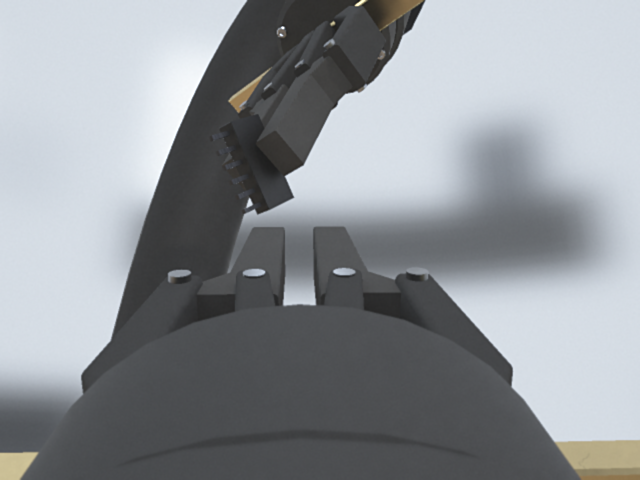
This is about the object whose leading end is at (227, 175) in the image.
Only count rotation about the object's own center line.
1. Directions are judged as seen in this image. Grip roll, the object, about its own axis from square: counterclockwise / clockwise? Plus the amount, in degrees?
clockwise, 6 degrees
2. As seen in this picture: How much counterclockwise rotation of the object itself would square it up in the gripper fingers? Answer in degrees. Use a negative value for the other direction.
6
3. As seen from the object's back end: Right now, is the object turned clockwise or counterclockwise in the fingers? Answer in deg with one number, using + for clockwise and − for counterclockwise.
-6
